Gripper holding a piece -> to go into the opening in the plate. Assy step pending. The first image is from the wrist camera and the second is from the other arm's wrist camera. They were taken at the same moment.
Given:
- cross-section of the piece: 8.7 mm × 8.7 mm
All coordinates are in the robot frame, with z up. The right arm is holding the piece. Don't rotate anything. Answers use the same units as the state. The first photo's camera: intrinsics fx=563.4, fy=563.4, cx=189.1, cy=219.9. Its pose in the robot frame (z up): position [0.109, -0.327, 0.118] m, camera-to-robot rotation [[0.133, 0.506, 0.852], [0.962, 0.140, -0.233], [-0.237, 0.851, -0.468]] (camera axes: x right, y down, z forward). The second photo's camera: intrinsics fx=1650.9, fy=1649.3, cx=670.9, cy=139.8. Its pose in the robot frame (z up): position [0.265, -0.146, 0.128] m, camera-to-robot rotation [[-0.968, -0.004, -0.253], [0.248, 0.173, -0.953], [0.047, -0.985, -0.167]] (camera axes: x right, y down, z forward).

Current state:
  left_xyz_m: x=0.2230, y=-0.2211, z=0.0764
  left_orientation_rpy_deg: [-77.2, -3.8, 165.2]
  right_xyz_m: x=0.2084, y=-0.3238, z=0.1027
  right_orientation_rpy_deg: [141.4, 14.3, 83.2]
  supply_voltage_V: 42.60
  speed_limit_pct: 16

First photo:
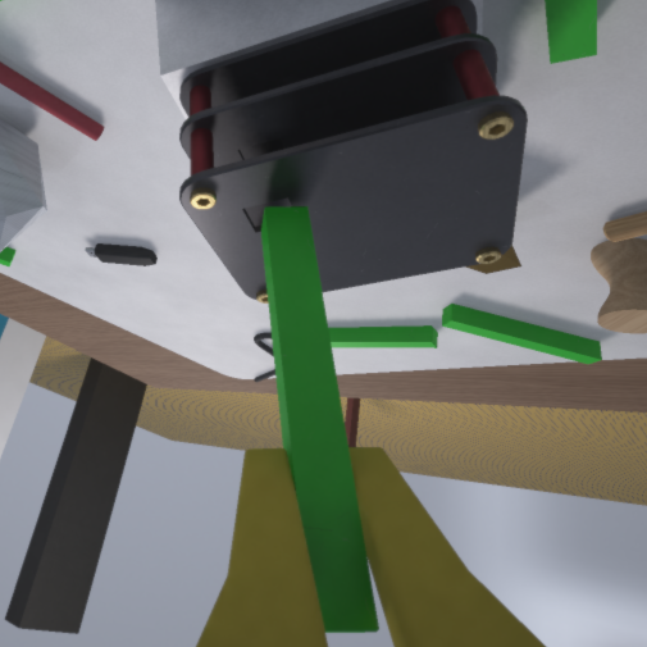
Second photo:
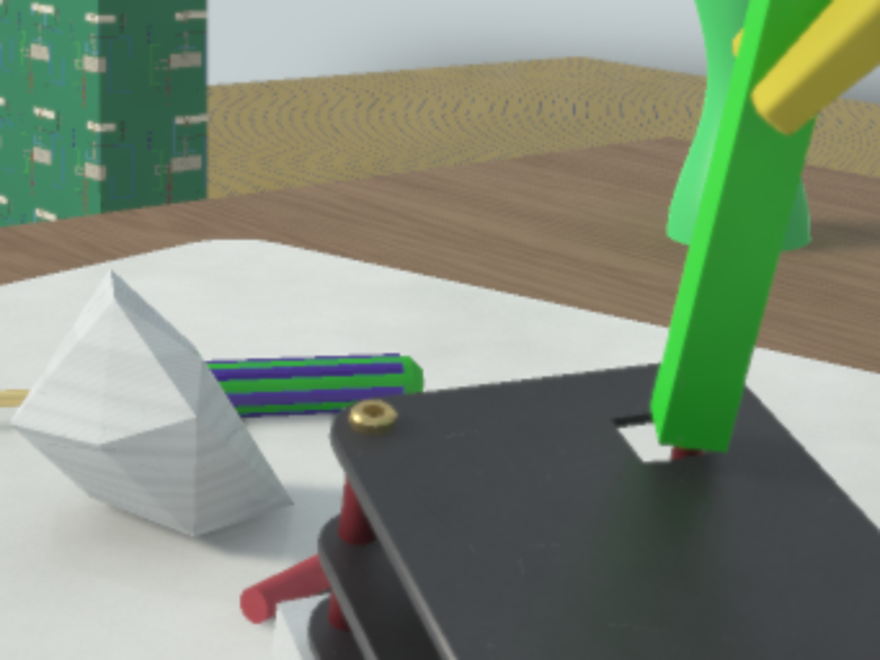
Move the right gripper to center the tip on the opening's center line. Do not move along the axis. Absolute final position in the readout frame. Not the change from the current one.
x=0.2107, y=-0.3261, z=0.1035
